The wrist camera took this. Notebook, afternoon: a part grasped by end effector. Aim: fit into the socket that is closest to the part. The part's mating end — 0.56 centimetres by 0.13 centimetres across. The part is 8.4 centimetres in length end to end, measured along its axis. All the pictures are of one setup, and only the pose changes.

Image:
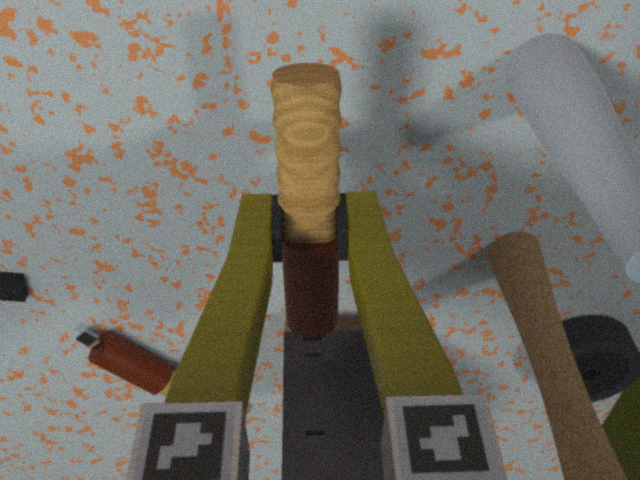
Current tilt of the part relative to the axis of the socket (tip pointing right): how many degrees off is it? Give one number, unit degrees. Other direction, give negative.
0
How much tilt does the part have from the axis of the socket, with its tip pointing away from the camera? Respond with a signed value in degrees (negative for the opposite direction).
0
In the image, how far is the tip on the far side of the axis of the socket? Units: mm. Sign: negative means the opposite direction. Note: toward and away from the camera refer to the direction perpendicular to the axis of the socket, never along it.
0
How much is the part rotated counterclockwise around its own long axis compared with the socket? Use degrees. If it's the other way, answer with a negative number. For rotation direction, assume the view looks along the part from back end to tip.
0
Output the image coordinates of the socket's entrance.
(315, 432)
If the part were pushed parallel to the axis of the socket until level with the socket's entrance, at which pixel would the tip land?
(315, 432)
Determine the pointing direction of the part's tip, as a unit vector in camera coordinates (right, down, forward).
[0.01, 0.74, 0.67]

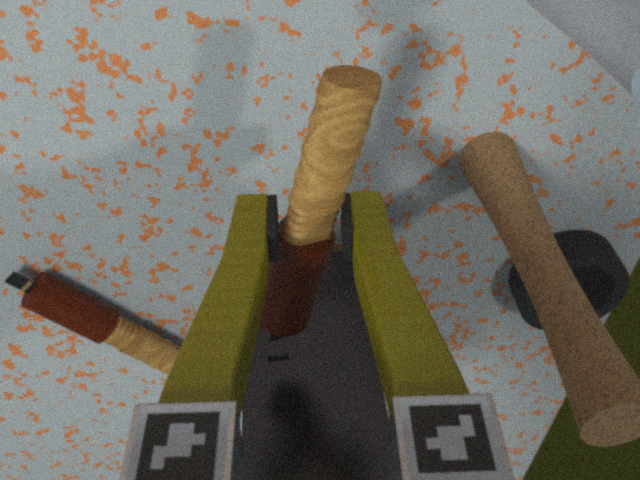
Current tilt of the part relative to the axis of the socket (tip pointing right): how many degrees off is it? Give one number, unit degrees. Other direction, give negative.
-14
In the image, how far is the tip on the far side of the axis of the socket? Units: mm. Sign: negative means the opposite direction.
-2
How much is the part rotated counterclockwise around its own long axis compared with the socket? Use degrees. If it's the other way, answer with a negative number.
26
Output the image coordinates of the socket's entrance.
(278, 358)
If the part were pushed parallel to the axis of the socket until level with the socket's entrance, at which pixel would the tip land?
(277, 362)
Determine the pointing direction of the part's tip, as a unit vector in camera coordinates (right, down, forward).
[-0.23, 0.73, 0.64]

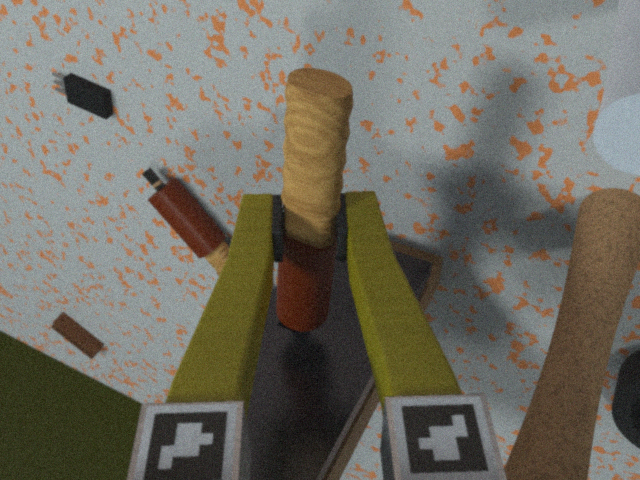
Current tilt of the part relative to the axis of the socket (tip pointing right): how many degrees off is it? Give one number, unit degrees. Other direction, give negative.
-4
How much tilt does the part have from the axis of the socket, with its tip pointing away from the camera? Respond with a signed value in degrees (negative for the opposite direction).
5
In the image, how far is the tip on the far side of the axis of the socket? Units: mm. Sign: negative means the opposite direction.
-2
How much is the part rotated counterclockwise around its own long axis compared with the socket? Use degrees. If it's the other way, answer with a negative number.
2
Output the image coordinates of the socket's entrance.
(287, 326)
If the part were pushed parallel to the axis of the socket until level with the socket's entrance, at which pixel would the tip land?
(300, 332)
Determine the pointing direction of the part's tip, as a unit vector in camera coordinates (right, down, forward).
[-0.07, 0.69, 0.72]

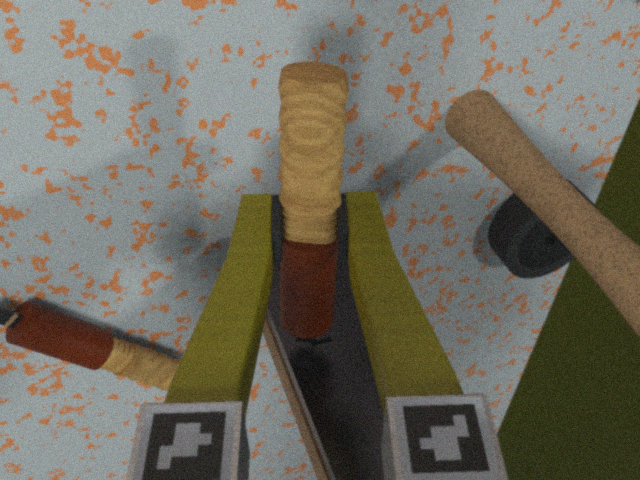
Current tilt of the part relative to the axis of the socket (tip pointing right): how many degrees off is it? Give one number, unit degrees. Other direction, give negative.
-2
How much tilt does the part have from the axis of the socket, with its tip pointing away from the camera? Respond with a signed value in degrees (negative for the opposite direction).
-1
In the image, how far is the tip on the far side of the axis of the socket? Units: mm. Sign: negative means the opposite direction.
-1
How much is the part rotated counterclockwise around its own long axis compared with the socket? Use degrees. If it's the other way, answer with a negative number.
-27
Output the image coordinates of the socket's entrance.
(321, 341)
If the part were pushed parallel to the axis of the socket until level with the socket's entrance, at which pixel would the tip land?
(305, 344)
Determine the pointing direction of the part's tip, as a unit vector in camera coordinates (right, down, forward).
[-0.03, 0.75, 0.66]
